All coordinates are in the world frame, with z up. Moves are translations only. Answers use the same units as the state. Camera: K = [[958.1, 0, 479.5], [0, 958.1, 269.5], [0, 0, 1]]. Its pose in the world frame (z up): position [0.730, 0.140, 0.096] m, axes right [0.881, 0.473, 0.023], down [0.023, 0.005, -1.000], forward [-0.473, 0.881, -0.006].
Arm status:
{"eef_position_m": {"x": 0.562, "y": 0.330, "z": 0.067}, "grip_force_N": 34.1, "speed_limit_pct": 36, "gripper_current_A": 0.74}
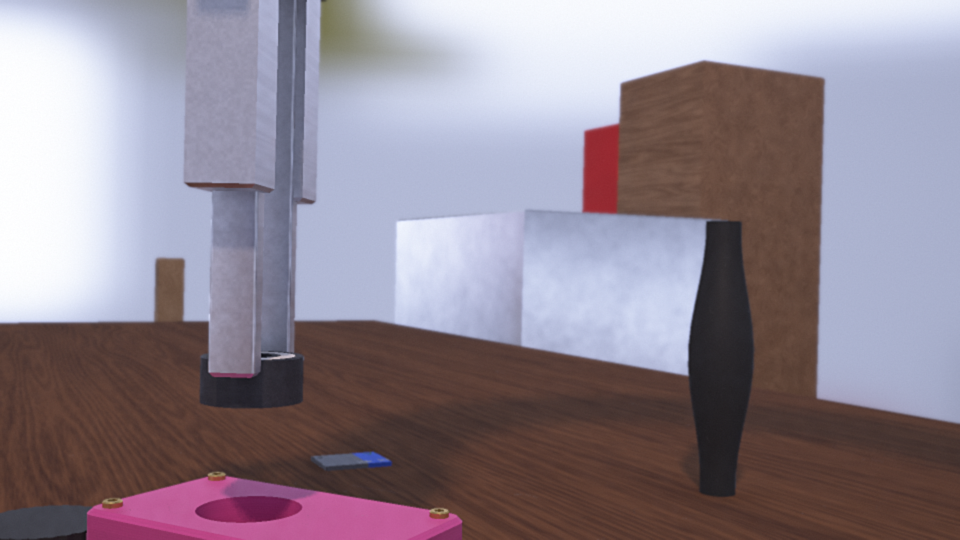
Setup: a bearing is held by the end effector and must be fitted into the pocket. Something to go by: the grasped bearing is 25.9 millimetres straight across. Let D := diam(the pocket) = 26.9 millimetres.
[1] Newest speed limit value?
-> 36%
